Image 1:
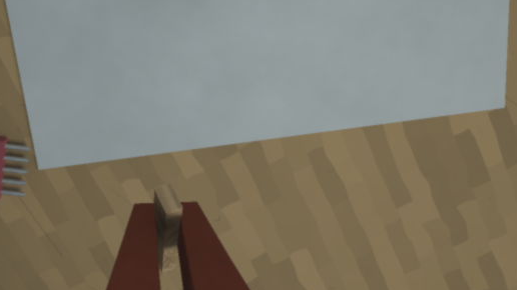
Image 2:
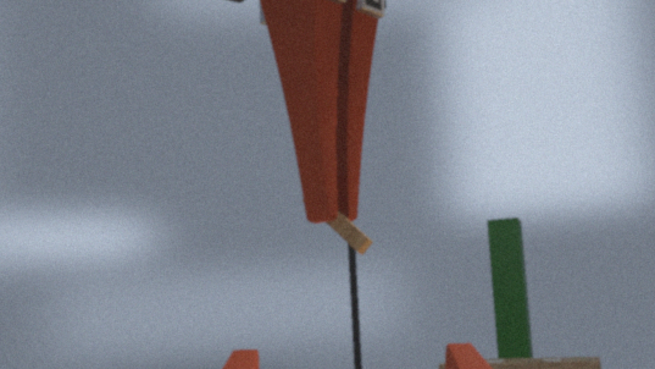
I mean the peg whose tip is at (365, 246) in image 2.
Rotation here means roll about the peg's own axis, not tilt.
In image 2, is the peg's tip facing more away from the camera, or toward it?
Toward
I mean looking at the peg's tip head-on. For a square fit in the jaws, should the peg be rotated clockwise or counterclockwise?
Counterclockwise
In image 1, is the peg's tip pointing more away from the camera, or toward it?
Away
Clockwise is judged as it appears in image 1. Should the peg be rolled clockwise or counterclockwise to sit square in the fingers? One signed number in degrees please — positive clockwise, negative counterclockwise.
22
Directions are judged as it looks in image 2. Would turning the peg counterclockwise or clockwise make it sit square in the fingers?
Counterclockwise
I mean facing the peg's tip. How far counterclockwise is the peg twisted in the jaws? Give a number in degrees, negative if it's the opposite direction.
-22
